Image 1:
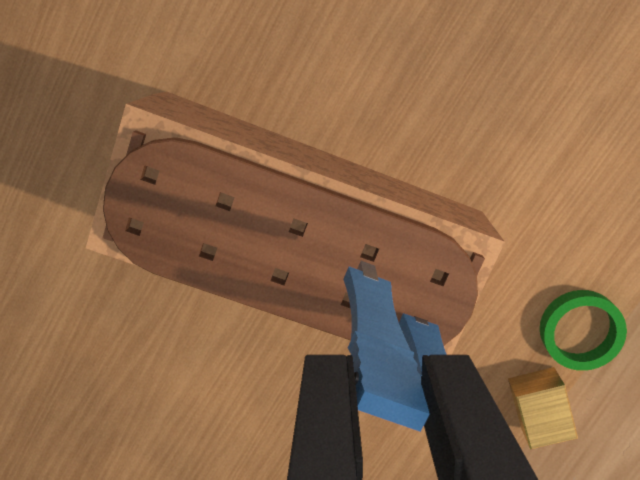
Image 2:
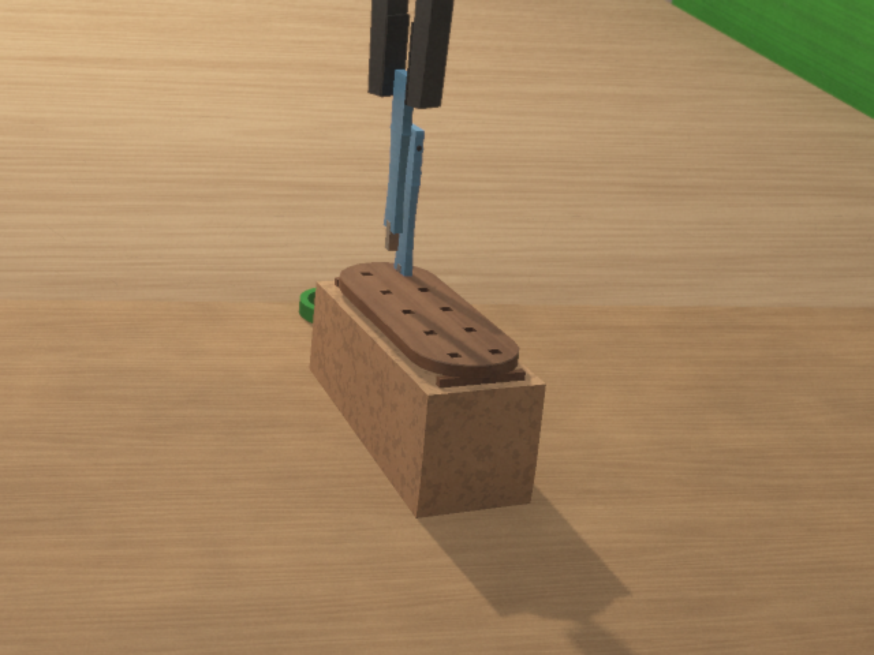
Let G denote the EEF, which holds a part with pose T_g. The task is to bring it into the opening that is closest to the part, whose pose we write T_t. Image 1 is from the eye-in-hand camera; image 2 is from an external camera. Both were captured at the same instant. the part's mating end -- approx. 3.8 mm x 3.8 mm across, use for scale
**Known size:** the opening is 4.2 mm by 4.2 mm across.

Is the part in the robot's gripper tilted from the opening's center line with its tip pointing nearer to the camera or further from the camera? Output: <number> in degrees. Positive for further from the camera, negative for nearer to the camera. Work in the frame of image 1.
0

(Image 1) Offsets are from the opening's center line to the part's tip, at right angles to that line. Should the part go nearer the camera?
No

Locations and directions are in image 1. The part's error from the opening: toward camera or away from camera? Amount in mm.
Toward camera, 2.0 mm.
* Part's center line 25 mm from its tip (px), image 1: (372, 309)

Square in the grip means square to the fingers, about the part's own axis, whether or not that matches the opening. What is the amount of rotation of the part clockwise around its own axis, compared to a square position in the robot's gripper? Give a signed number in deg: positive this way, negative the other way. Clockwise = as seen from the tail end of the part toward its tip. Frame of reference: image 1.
+22
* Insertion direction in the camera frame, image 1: [0.00, -0.29, 0.96]

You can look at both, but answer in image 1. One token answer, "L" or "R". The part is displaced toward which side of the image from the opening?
L

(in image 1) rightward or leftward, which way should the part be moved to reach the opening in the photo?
rightward
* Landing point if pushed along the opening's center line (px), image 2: (387, 295)

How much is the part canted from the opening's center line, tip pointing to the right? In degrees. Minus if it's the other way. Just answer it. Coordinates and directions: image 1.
0
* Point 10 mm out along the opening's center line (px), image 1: (372, 264)
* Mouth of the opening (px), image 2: (386, 292)
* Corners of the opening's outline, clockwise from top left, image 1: (365, 243), (379, 248), (373, 262), (359, 257)
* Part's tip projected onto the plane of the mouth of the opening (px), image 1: (360, 247)
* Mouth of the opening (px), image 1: (369, 252)
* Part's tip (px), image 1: (364, 269)
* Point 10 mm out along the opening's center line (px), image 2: (388, 267)

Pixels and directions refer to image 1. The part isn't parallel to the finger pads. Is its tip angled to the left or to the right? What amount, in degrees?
0 deg
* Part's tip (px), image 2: (391, 249)
